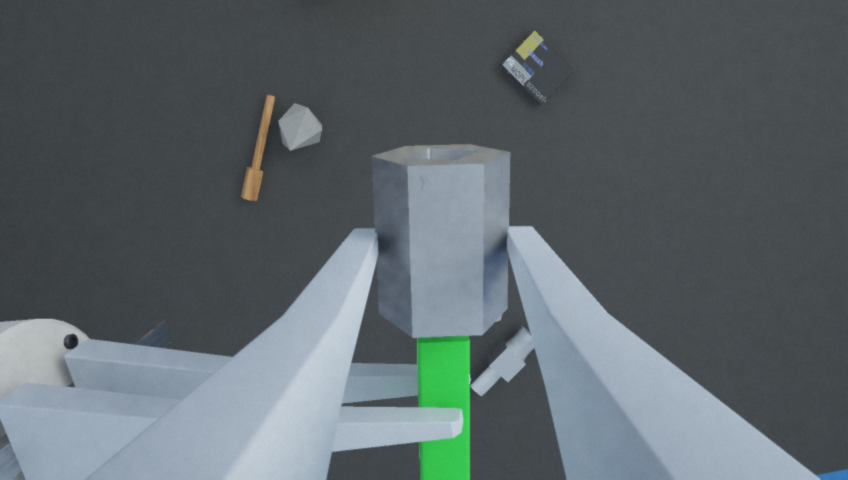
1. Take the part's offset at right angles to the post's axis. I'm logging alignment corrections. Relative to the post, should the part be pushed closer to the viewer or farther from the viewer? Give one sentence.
It should be pushed farther from the viewer.
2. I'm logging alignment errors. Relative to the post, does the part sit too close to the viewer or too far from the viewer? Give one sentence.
It sits too close to the viewer.
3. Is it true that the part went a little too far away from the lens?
No
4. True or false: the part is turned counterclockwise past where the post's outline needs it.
False
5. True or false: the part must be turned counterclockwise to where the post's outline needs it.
True
